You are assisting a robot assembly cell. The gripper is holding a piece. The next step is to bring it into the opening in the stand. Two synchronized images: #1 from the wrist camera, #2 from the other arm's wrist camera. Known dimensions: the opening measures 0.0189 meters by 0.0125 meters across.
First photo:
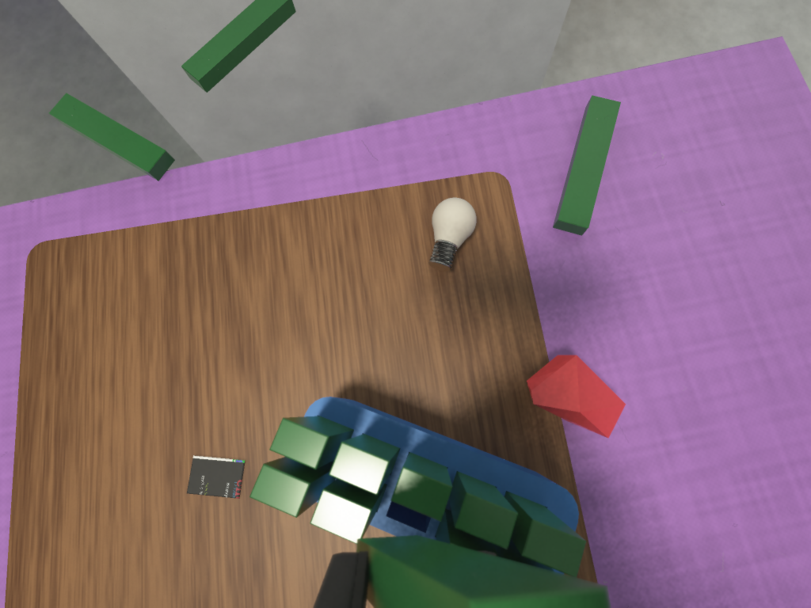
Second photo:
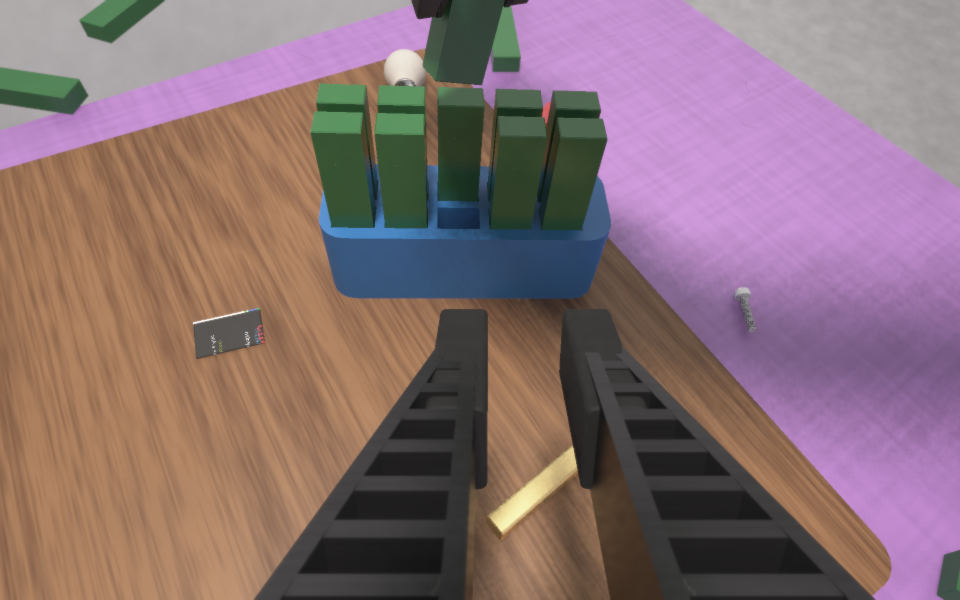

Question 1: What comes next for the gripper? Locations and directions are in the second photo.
Tilt the piece's tail end 12° left and 16° toward the camera, pivoting on its leading end. Turn it 22° clockwise, as seen from its tail end. Move the piece 0.0039 m right. Then slide it straight in.
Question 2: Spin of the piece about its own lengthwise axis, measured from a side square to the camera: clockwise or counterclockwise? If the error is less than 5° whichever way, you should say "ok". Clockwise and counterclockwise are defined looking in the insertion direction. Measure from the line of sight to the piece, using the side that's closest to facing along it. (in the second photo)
Counterclockwise
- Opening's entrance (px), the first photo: [410, 510]
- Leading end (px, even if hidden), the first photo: [387, 559]
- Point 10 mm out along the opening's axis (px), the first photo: [409, 515]
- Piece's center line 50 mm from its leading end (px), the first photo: [442, 591]
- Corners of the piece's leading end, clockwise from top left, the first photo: [357, 540], [415, 536], [417, 579], [357, 584]
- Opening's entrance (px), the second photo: [458, 218]
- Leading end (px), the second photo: [452, 76]
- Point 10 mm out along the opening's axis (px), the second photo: [459, 202]
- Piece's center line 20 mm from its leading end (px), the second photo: [465, 17]
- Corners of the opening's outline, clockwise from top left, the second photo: [437, 207], [479, 208], [480, 229], [437, 228]
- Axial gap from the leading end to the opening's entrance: 0.0726 m
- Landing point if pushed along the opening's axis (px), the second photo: [449, 218]
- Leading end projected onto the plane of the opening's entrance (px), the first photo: [402, 506]
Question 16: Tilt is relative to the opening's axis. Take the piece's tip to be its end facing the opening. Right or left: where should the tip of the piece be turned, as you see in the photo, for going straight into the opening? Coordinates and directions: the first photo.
right
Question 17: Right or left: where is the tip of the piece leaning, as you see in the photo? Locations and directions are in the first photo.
left
